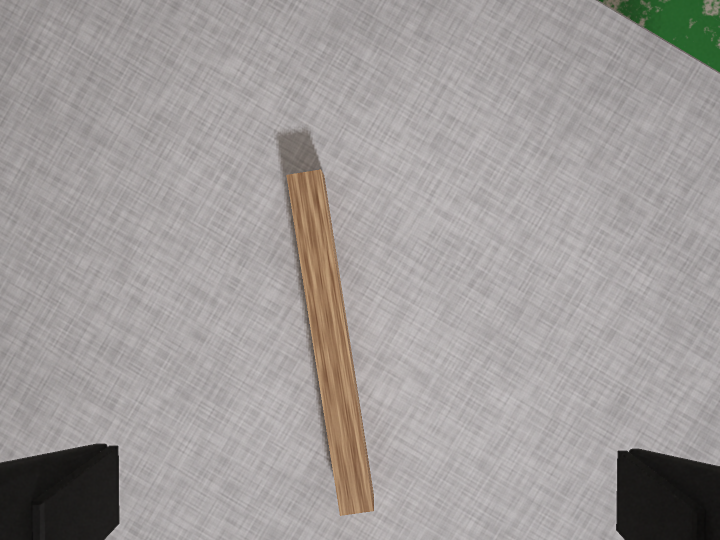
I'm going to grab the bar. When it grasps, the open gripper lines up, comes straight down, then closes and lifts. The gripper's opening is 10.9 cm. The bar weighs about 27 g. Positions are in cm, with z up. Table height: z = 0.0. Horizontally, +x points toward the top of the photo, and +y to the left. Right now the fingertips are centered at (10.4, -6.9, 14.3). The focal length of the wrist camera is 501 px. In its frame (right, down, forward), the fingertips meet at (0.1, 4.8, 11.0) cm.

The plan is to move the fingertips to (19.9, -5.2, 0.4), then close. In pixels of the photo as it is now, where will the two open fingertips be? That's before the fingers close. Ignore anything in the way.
(223, 168) and (444, 168)

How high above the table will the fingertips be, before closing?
0.4 cm

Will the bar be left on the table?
No

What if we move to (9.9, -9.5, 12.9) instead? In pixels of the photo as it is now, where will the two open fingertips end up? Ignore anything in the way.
(252, 481) and (695, 486)

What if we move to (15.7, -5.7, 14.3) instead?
(63, 245) and (563, 245)
